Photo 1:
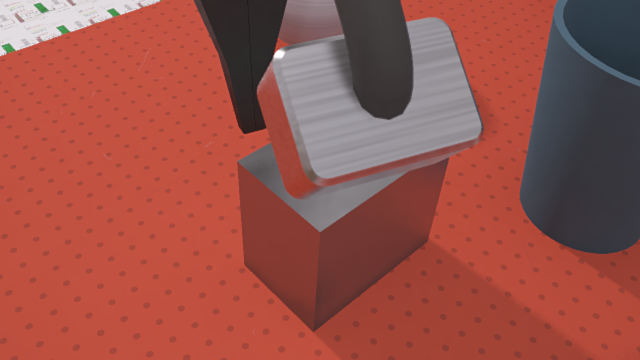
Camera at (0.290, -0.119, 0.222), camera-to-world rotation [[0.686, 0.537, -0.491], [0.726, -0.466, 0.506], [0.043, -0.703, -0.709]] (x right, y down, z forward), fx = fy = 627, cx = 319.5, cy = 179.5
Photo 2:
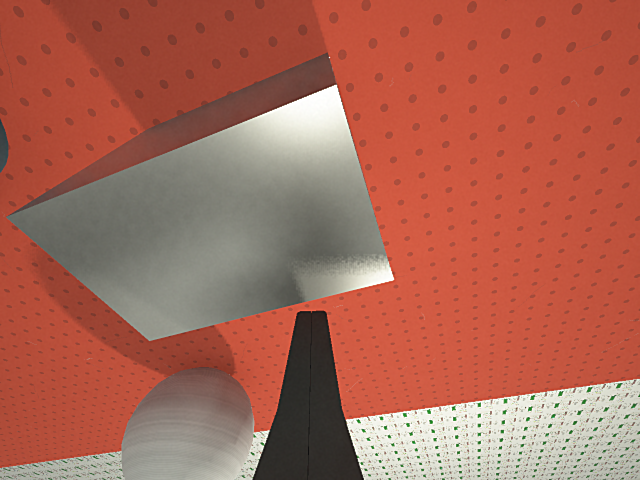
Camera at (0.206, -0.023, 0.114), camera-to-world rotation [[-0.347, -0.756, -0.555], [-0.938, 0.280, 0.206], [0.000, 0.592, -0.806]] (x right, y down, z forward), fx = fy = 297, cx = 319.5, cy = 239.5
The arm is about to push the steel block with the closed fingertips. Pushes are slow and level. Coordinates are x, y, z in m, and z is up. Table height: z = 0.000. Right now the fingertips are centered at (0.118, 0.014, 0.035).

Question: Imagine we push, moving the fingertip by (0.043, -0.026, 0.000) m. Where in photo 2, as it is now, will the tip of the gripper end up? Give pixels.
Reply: (339, 208)

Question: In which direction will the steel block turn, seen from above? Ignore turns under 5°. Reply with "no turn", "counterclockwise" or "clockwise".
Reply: counterclockwise
